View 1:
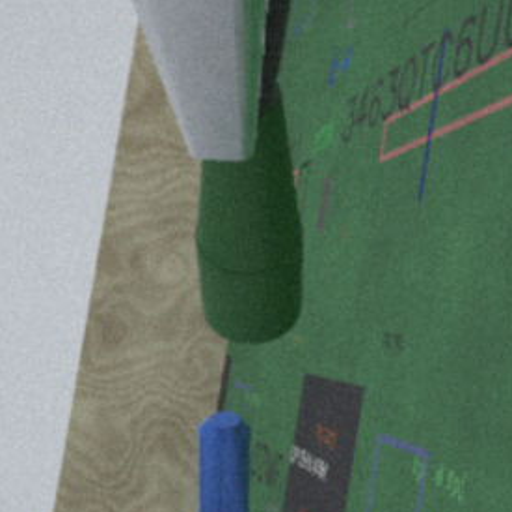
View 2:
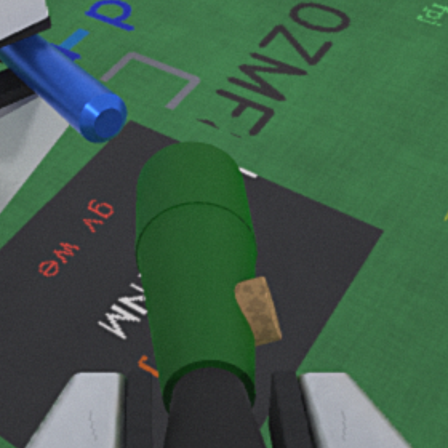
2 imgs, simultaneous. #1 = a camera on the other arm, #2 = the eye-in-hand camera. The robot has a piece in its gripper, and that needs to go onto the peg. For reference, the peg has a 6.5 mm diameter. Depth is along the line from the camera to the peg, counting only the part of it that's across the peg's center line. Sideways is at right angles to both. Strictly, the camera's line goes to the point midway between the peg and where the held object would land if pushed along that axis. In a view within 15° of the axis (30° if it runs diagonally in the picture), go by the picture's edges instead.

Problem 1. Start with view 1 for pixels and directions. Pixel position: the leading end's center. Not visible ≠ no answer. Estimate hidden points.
[251, 305]
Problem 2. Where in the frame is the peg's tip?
[224, 419]
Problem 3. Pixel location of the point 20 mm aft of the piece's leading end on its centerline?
[247, 183]
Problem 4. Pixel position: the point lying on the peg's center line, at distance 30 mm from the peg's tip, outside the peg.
[226, 176]
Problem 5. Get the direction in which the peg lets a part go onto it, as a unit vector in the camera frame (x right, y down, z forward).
[0.01, 0.93, 0.37]
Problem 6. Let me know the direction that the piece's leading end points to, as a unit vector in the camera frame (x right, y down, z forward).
[0.08, 0.63, 0.77]
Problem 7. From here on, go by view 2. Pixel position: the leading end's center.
[190, 187]
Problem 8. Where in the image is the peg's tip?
[108, 122]
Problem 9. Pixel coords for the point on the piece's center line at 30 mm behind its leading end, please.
[207, 383]
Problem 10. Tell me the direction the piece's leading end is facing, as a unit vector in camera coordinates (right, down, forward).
[0.00, -0.39, 0.92]
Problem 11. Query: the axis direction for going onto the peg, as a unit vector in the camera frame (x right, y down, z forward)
[-0.49, -0.34, 0.80]
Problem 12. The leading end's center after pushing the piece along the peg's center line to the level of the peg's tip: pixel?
[131, 138]
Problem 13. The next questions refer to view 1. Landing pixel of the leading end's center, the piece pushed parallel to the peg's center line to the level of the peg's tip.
[249, 408]
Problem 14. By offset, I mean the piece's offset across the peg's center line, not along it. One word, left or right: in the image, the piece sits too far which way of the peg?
right
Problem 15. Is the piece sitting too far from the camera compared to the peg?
Yes
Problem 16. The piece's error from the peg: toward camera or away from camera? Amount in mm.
Away from camera, 2.8 mm.
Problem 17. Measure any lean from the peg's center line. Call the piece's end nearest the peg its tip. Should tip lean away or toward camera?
toward
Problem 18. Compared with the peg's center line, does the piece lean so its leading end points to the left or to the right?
Right
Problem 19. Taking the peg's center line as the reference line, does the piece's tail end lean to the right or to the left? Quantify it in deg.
Left, 3°
